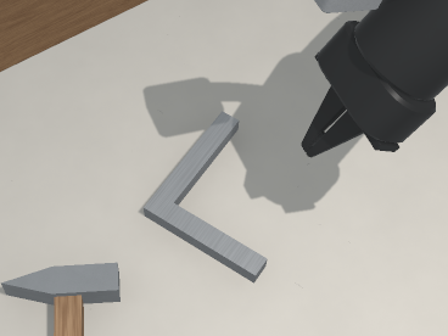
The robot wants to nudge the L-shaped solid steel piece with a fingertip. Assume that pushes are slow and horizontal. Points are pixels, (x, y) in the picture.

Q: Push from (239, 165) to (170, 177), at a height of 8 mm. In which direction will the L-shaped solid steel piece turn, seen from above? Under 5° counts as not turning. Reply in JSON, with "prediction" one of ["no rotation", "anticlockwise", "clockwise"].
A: {"prediction": "anticlockwise"}

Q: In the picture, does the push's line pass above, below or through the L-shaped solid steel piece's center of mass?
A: Above it

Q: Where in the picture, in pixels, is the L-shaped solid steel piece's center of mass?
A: (201, 198)

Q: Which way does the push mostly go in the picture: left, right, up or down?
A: left
